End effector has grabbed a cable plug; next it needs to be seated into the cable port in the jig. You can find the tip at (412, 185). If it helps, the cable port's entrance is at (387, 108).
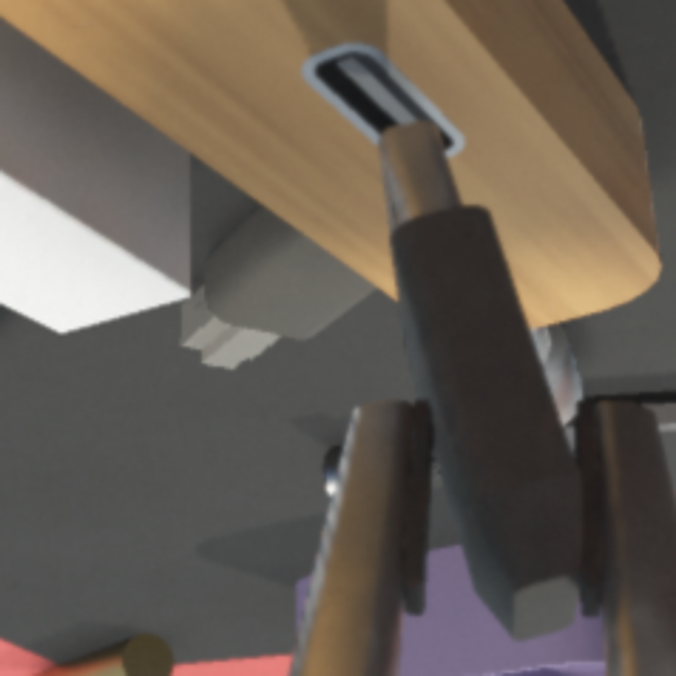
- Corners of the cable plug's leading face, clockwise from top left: (374, 128), (436, 114), (445, 234), (391, 247)
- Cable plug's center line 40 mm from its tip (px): (538, 587)
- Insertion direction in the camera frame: [-0.08, -0.94, 0.34]
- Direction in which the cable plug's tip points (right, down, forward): [-0.27, -0.87, 0.40]
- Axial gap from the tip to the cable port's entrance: 7.8 mm
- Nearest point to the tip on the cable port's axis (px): (392, 182)
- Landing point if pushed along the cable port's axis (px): (407, 112)
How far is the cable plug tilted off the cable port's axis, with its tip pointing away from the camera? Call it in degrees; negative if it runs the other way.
5
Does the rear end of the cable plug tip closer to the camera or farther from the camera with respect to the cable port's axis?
Closer
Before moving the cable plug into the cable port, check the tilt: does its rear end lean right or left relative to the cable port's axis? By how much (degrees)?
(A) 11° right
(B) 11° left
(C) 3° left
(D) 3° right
A
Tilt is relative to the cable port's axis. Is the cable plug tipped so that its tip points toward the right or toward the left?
Its tip points toward the left.
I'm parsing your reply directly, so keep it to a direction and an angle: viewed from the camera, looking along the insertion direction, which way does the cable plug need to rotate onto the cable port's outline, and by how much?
counterclockwise 26°
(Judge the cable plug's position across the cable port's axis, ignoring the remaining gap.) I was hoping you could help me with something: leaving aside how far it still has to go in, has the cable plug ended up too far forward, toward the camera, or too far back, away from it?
back
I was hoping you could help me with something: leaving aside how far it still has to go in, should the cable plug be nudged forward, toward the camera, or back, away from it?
forward
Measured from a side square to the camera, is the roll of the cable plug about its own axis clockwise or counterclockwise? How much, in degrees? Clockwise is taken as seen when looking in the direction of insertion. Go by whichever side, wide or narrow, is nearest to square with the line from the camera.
Clockwise, 7°
